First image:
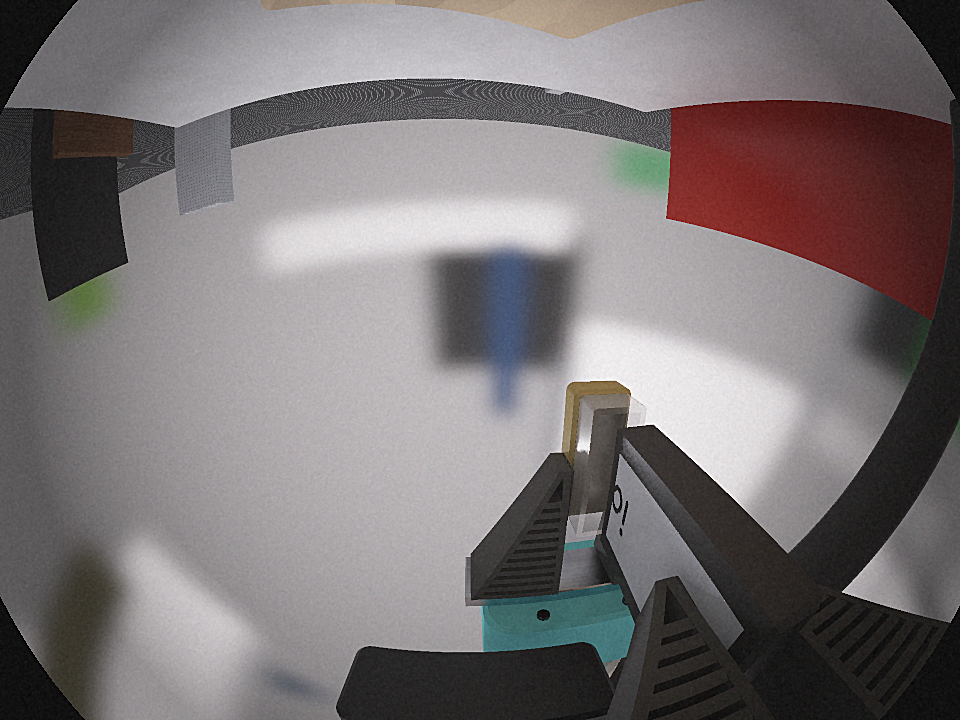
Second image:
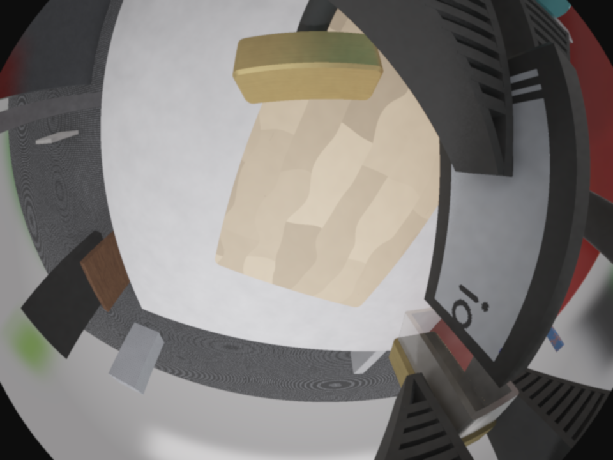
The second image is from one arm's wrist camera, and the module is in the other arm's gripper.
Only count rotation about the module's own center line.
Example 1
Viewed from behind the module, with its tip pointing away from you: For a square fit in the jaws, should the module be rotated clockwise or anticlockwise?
Clockwise
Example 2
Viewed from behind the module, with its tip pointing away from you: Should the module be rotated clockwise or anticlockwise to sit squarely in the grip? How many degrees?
3° clockwise
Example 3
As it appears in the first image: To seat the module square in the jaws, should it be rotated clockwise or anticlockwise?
Clockwise
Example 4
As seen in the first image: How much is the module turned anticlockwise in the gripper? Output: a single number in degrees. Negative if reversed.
+3
